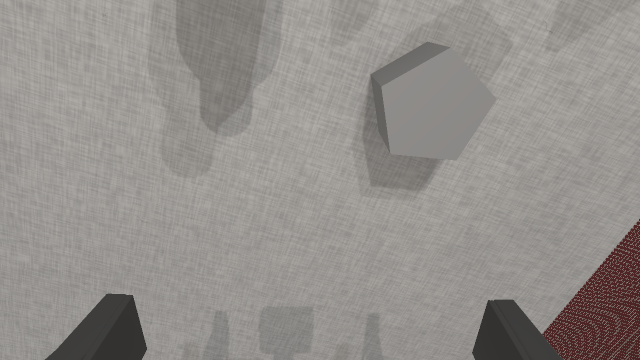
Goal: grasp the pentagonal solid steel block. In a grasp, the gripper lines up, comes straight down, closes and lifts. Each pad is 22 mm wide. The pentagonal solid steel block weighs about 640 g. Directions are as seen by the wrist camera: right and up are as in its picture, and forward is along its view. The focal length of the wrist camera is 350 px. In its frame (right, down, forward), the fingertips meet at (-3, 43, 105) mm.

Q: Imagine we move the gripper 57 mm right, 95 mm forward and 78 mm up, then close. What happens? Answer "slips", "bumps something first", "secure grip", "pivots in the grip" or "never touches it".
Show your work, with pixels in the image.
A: Open fingertips: (326, 117) and (502, 121)
Their height above the table: 13 mm
Way in: clear.
The fingers overlap it by 25 mm from their tips.
Width at the pads: 50 mm
Once gripped, the pads press on it about 20° from head-on.
Weight: about 640 g
Center of mass: (424, 102), 10 mm horizontally from the middle of where it's gripped
The pads can hold that.
Answer: secure grip
